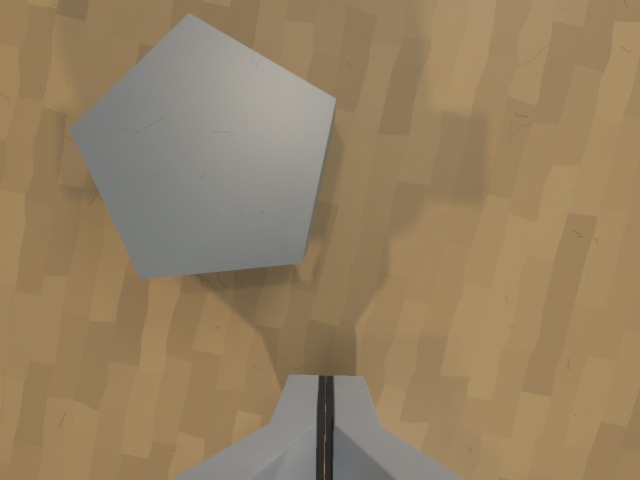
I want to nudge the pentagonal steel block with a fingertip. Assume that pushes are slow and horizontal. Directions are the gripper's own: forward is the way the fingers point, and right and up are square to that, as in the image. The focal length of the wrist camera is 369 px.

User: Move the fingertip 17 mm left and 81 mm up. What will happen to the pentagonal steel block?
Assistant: It slides, and turns counterclockwise by about 20° (seen from above).
